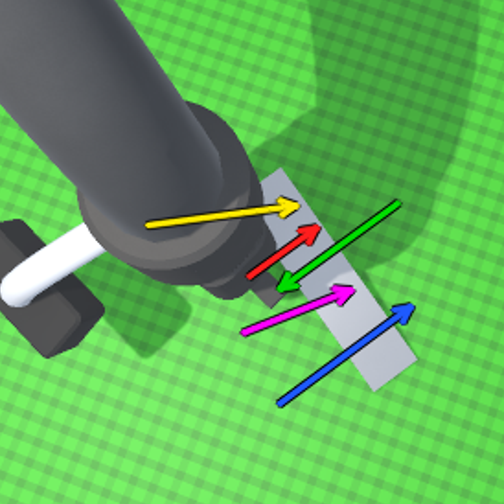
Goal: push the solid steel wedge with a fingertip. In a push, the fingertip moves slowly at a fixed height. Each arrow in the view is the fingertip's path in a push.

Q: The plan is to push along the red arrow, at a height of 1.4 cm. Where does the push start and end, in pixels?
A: From (249, 276) to (316, 228)

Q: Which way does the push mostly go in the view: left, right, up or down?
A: right

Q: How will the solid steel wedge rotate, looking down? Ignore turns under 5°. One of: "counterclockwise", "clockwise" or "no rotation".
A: clockwise
